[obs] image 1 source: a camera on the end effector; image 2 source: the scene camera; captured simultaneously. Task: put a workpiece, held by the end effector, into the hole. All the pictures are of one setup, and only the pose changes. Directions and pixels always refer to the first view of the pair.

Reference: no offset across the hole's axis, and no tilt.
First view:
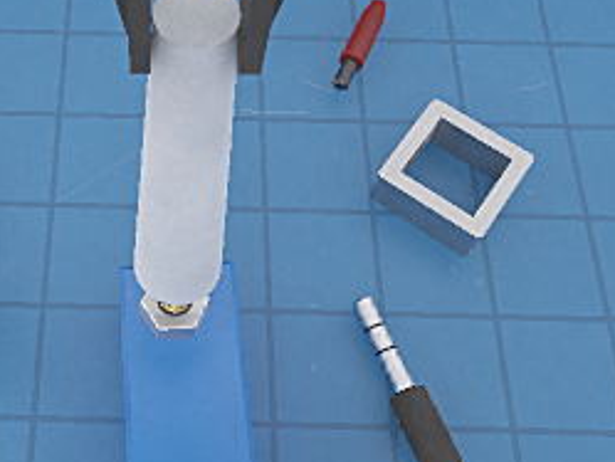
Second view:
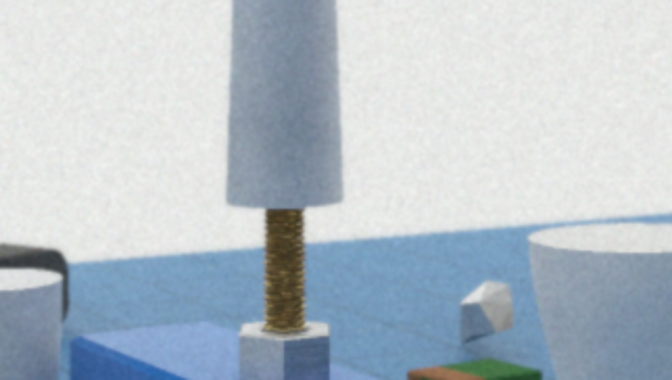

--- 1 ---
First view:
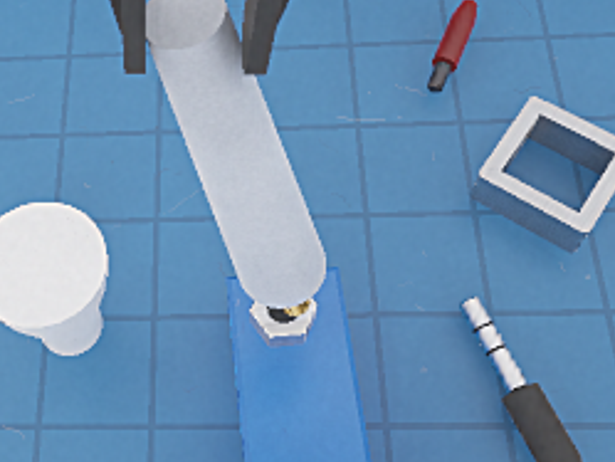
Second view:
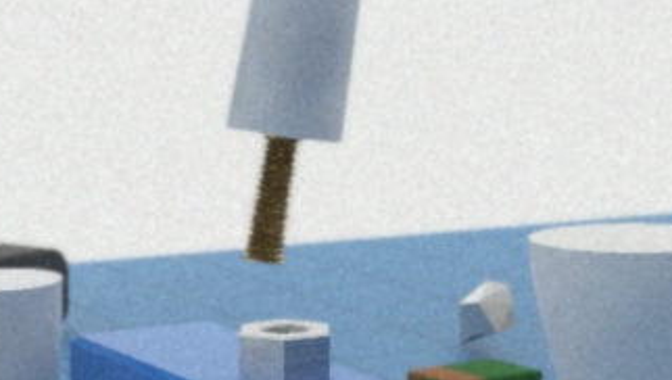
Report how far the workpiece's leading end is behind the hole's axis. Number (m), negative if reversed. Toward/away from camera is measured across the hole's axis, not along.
-0.0033
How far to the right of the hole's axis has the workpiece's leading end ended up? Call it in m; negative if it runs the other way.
0.0031
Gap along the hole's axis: 0.0121 m

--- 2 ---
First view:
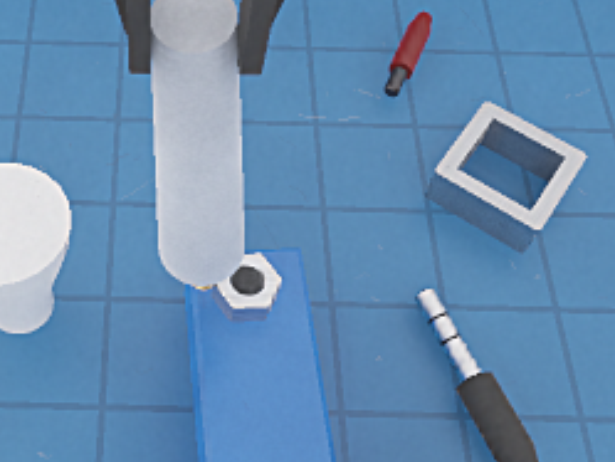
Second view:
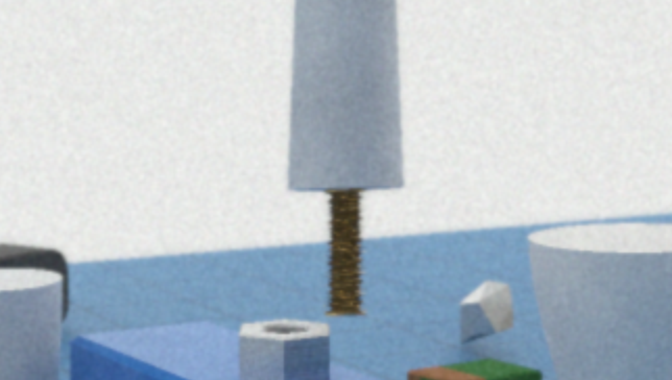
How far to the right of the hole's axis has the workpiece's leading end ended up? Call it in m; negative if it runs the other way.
-0.0120
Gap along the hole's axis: 0.0014 m
